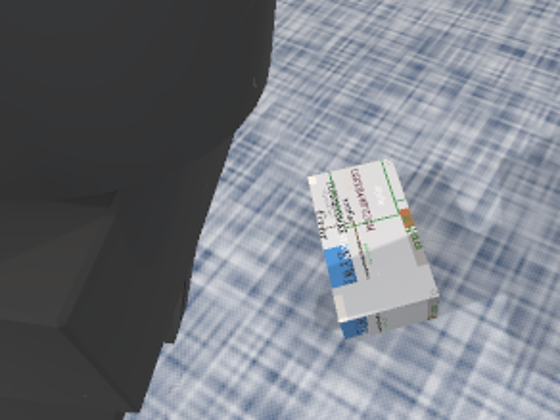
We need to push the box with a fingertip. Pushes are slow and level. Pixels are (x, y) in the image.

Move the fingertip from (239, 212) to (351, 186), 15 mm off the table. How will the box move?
It slides, and turns clockwise by about 30° (seen from above).
